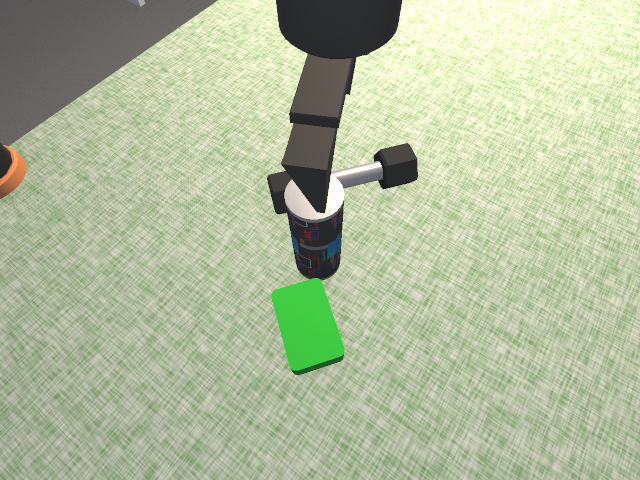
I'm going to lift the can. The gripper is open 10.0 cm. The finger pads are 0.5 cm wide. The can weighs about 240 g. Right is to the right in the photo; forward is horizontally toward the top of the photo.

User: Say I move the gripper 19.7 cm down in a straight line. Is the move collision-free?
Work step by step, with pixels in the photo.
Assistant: Path of the gripper's tip: (335, 145) to (332, 267)
Height above the table: 21.4 cm to 1.7 cm
After 15.8 cm, the body of the gripper hits the can at (328, 216).
Answer: No
